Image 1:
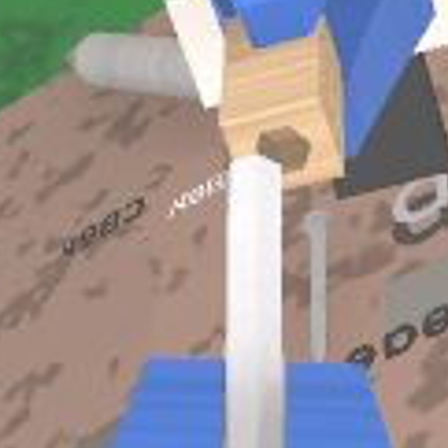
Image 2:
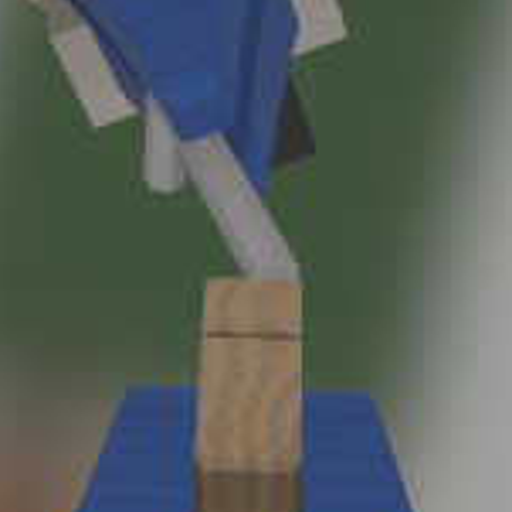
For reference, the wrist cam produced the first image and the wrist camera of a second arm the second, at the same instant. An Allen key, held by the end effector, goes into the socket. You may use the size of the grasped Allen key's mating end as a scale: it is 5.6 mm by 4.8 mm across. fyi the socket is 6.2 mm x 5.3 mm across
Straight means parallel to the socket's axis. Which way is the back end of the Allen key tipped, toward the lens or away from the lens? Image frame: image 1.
Away from the lens

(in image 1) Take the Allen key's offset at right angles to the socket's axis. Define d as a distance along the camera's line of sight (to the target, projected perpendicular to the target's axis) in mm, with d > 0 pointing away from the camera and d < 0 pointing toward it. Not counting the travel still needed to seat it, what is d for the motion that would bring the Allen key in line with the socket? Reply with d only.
1.9

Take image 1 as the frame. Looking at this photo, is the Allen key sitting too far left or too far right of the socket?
It's sitting too far left.

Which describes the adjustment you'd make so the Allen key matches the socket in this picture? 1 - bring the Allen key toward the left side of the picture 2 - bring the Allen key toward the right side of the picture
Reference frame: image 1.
2

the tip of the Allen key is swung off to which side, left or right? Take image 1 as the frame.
left

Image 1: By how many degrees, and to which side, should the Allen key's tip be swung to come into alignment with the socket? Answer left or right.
2 degrees, right

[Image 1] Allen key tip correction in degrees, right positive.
2
